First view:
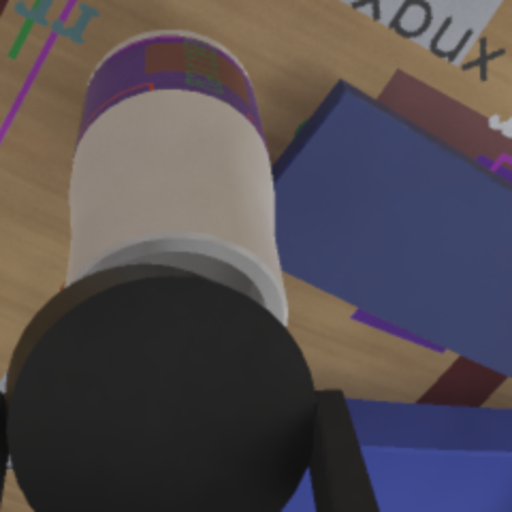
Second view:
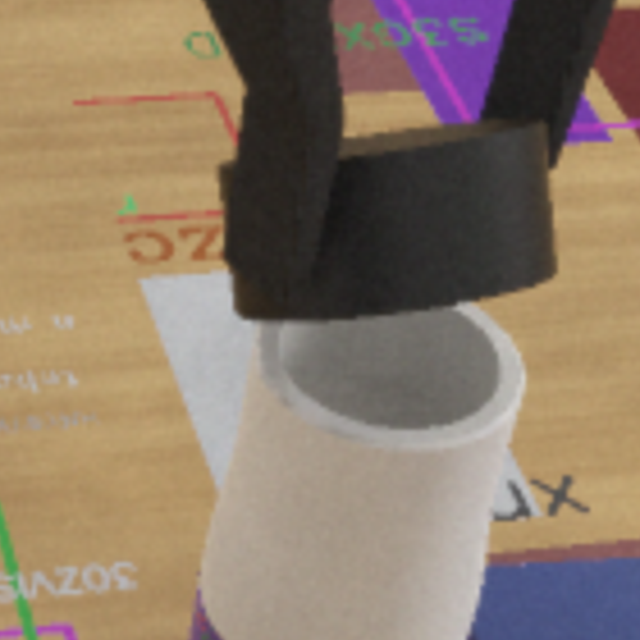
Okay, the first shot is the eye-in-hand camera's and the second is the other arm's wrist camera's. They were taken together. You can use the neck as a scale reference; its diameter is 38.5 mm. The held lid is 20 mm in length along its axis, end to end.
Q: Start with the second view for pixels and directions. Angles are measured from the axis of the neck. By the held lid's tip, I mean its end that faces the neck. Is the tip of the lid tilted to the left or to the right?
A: The tip is tilted to the right.

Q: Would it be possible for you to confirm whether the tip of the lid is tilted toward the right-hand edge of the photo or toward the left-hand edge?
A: It is tilted toward the right-hand edge.

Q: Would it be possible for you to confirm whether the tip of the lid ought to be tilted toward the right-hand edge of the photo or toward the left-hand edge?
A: It ought to be tilted toward the left-hand edge.

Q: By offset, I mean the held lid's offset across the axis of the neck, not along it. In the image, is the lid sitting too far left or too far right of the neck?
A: Left

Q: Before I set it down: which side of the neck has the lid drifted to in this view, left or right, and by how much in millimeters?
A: Left, 1 millimeter

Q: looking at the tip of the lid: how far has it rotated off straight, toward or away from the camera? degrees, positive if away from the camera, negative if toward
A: -29°

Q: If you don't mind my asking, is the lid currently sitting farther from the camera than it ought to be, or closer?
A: closer
